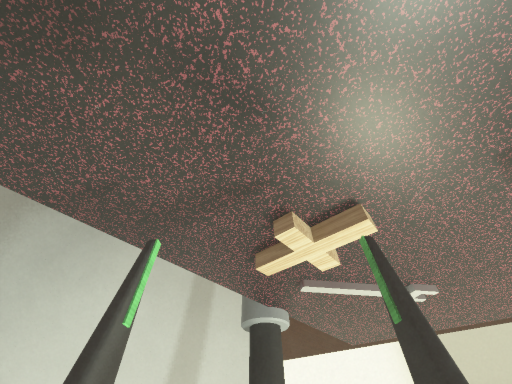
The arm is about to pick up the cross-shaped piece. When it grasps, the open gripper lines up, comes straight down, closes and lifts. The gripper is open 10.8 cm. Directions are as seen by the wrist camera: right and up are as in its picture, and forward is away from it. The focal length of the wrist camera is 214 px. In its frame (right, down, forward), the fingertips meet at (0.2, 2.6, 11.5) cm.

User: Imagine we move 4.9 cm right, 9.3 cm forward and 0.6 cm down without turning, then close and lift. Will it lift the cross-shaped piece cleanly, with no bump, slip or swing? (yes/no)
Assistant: no

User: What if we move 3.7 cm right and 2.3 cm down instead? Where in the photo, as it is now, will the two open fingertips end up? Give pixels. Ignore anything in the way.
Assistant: (228, 283) and (429, 280)

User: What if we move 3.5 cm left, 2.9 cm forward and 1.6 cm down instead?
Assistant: (128, 255) and (287, 252)

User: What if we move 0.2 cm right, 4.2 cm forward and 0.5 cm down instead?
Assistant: (188, 235) and (334, 232)

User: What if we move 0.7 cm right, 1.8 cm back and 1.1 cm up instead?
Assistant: (157, 226) and (394, 222)
